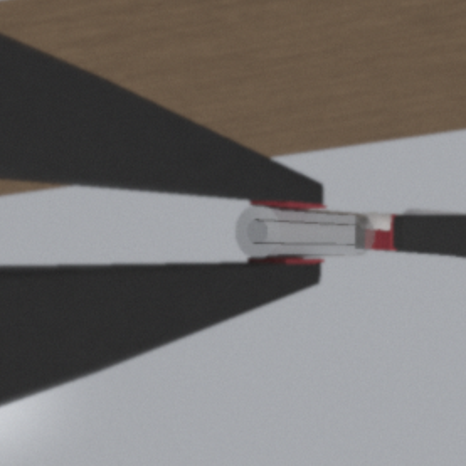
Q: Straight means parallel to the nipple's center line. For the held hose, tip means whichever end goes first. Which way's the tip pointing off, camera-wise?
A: Away from the camera.
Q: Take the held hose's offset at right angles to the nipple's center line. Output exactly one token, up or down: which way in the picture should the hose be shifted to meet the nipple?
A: up
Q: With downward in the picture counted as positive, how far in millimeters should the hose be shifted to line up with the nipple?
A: -3.3 mm
